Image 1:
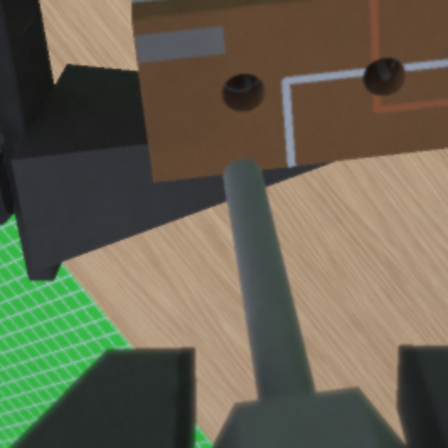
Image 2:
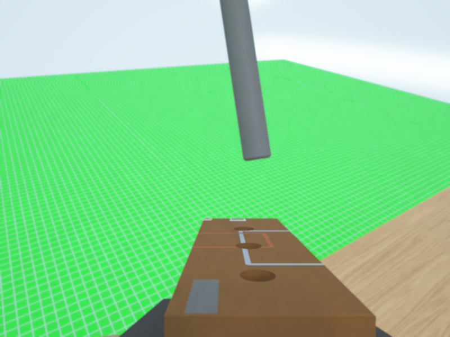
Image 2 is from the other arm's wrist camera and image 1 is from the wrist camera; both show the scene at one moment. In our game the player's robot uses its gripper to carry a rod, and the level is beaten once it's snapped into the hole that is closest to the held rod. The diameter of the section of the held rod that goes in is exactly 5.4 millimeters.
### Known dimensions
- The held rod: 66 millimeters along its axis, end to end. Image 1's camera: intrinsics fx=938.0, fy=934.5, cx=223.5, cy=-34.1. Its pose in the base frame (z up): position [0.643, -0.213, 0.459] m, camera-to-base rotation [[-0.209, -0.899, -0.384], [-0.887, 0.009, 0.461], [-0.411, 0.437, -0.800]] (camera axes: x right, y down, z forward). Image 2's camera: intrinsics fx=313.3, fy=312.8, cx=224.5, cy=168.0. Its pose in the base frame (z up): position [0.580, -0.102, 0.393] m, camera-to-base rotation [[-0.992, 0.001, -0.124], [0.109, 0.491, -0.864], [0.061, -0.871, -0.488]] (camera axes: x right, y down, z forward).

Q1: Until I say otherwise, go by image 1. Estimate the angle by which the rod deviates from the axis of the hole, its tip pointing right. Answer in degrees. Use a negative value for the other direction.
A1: -1
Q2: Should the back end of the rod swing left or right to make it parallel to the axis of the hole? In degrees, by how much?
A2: left, 1°
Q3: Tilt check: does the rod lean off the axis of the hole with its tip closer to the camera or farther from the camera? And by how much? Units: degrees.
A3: farther, 8°
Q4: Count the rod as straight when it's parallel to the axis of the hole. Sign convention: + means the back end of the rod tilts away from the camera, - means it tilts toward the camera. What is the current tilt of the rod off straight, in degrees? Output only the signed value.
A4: -8
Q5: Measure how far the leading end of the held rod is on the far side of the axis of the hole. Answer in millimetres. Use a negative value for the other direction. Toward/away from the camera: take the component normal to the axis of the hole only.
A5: 0
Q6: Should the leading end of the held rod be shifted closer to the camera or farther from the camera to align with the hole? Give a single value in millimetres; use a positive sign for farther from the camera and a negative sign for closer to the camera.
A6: 0
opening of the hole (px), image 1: (243, 92)
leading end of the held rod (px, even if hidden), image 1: (242, 175)
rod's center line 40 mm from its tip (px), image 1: (279, 358)
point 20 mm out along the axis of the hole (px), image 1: (256, 162)
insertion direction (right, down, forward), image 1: [-0.07, -0.38, 0.92]
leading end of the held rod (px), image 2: (257, 159)
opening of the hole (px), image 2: (257, 275)
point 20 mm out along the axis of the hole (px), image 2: (257, 174)
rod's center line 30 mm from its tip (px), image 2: (234, 4)
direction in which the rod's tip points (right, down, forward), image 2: [0.15, 0.99, -0.01]
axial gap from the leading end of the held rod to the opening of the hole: 23 mm
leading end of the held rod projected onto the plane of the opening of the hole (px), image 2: (257, 279)
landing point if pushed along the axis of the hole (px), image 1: (229, 93)
